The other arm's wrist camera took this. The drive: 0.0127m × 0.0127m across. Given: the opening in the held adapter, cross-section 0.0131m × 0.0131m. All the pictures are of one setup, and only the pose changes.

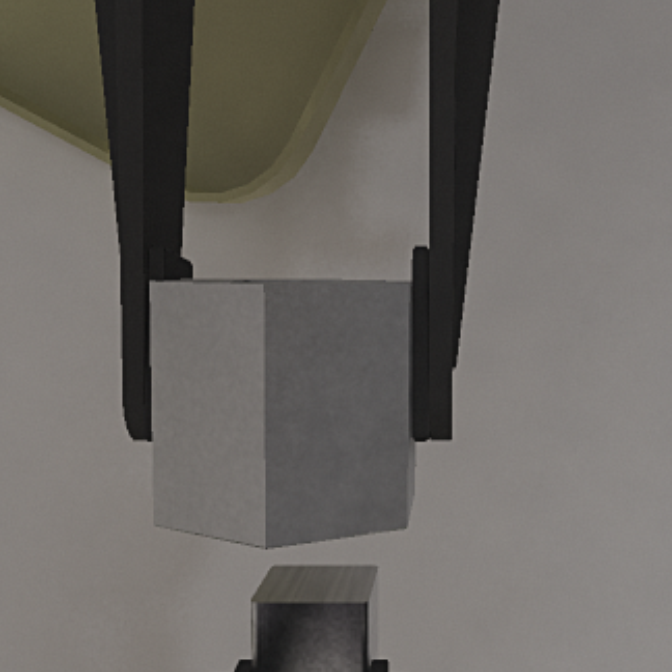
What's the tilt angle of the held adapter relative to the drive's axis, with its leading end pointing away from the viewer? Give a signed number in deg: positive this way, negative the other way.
-0.2
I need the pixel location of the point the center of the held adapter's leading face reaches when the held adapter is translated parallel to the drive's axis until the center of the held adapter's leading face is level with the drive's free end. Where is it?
[294, 588]
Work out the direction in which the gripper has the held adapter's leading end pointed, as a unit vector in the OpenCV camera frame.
[-0.01, 1.00, 0.08]

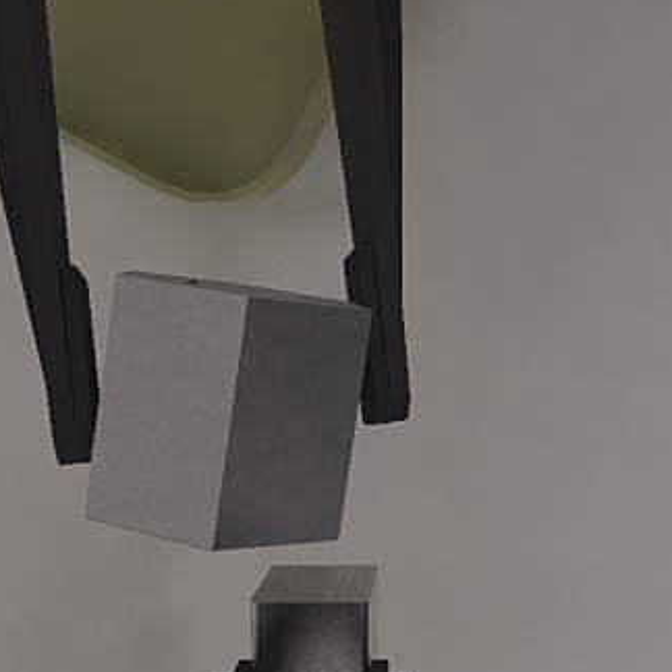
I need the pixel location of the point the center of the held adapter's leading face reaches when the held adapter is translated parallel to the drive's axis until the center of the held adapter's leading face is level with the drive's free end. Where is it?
[218, 582]
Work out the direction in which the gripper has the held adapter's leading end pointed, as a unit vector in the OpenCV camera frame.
[-0.15, 0.99, 0.06]

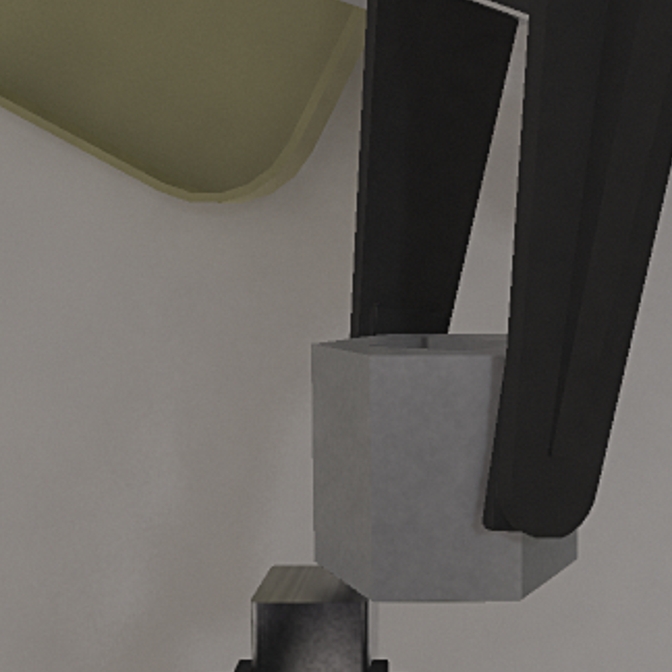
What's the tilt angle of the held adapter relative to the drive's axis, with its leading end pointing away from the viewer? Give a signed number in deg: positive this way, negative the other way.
0.0
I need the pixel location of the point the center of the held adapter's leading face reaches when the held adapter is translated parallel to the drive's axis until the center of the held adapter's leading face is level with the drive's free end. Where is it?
[446, 578]
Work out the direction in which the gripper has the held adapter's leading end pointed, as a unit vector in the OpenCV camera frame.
[0.00, 1.00, 0.09]

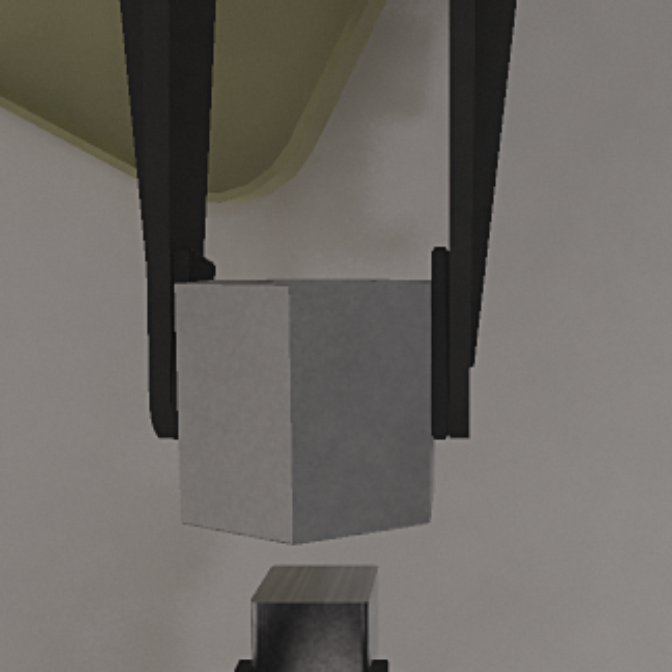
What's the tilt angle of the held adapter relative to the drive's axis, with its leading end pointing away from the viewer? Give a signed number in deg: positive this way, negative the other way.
0.0
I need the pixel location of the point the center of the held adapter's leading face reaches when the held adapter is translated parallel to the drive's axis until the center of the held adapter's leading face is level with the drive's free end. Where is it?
[317, 582]
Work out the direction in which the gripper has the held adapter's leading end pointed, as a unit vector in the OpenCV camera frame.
[0.00, 1.00, 0.09]

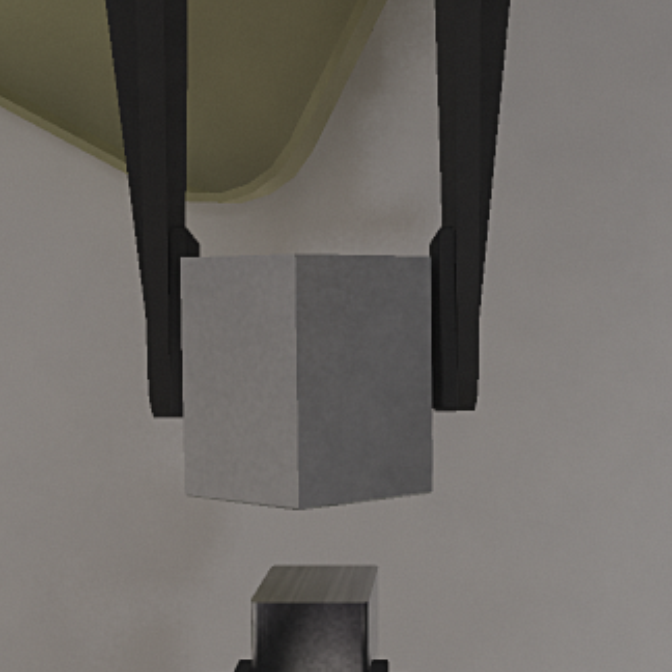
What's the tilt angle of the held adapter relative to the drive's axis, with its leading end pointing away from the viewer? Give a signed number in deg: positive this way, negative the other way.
-2.4
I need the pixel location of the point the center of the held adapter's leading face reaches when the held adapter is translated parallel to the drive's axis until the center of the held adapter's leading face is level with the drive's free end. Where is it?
[319, 578]
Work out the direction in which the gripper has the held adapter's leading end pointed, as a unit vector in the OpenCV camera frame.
[0.01, 1.00, 0.05]

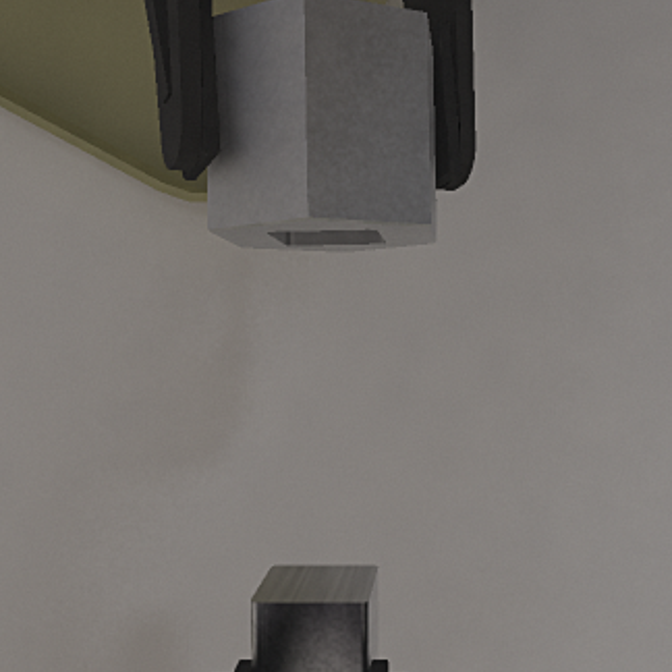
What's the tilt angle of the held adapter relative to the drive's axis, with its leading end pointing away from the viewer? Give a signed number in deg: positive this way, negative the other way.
-6.7
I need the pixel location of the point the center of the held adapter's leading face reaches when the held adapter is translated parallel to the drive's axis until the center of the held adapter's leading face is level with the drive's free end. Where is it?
[333, 545]
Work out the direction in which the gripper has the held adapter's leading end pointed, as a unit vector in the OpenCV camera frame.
[0.02, 1.00, -0.03]

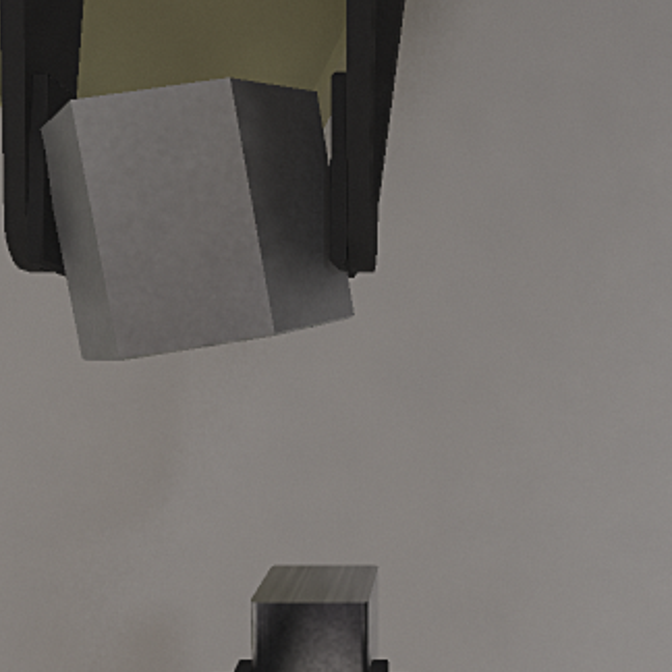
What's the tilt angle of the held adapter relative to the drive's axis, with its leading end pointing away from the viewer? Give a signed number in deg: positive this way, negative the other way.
-1.9
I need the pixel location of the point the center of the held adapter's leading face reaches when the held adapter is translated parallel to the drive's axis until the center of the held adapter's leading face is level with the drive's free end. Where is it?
[225, 581]
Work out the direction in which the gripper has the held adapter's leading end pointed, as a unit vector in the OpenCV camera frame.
[0.16, 0.98, 0.09]

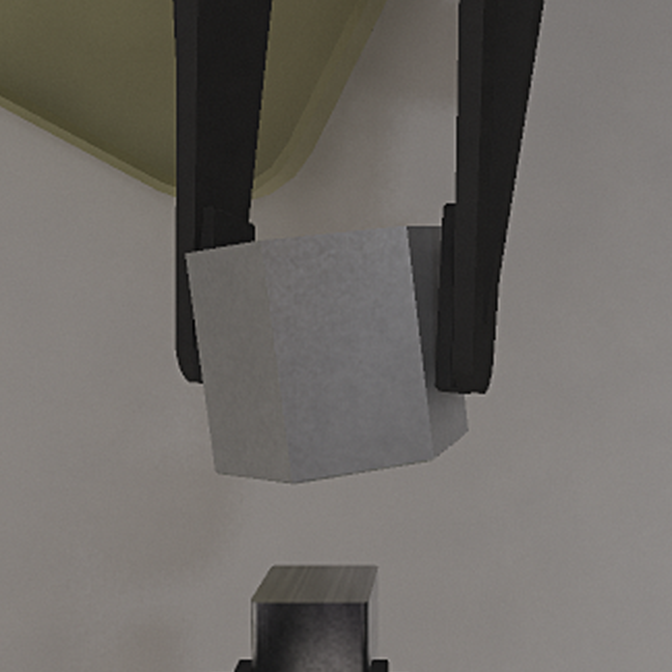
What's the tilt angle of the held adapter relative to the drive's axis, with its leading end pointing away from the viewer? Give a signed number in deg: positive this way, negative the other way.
-1.3
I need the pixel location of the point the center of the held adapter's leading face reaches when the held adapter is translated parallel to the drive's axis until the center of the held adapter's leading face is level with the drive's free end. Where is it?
[347, 566]
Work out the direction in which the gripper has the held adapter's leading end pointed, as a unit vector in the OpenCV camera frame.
[0.11, 0.99, 0.08]
